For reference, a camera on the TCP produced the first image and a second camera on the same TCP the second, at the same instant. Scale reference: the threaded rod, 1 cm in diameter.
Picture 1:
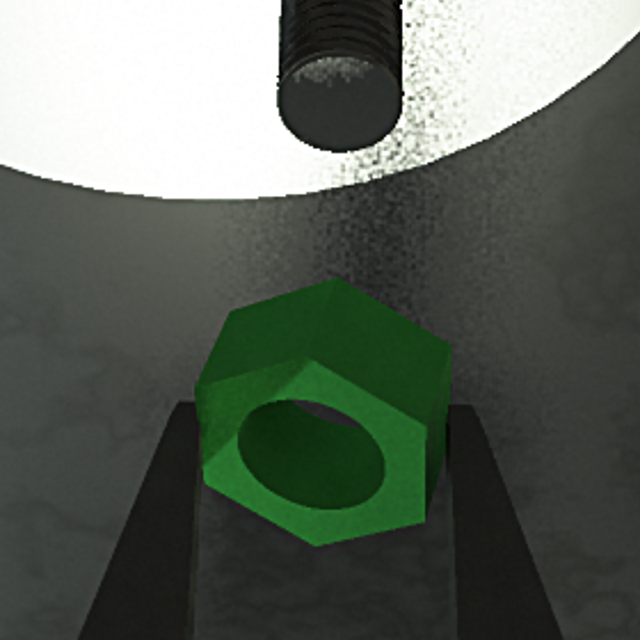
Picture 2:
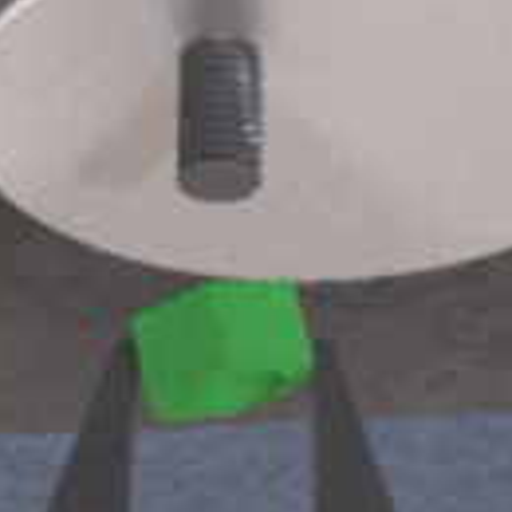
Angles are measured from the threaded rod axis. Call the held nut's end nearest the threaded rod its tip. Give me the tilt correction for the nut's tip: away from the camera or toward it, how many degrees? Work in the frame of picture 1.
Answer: Toward the camera, 2.4°
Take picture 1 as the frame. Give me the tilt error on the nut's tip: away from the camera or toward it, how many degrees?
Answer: Away from the camera, 2.4°
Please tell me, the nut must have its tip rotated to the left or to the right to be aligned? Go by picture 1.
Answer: To the left.
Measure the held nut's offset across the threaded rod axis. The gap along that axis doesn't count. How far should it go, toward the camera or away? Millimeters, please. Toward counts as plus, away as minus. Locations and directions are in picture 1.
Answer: +9.4 mm
